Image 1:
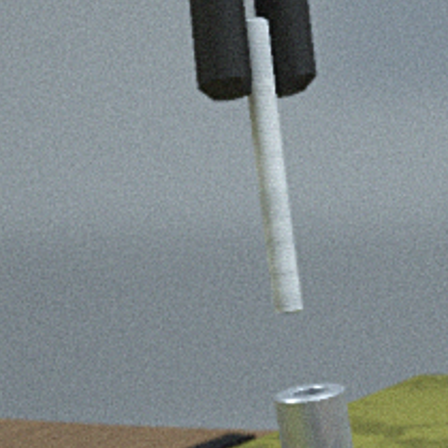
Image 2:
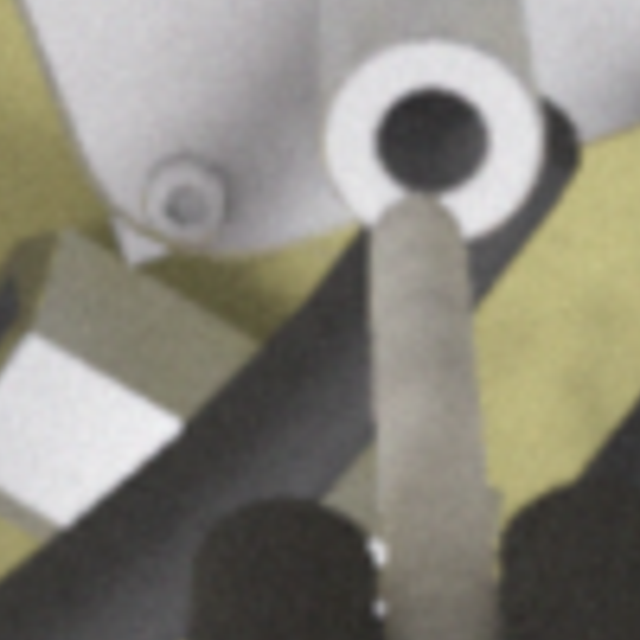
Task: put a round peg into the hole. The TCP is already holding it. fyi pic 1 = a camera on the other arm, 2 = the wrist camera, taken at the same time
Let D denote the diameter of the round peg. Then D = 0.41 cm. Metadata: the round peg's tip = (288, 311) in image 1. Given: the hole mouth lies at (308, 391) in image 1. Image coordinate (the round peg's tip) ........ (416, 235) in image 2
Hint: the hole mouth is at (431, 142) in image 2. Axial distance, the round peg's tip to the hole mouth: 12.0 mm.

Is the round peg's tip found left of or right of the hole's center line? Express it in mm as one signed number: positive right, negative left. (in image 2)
-1
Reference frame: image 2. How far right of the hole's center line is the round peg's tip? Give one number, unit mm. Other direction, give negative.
-1
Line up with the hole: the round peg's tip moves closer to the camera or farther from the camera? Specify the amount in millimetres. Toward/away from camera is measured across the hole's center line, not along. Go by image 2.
Farther, 1 mm
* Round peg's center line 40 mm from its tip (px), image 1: (255, 39)
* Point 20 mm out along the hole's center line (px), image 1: (289, 256)
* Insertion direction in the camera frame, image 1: [0.12, 0.99, 0.06]
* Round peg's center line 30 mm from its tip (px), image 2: (440, 591)
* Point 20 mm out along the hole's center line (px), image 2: (447, 331)
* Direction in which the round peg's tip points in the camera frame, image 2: [0.00, -0.19, 0.98]
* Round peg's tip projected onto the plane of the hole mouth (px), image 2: (409, 129)
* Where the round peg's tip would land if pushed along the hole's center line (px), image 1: (300, 391)
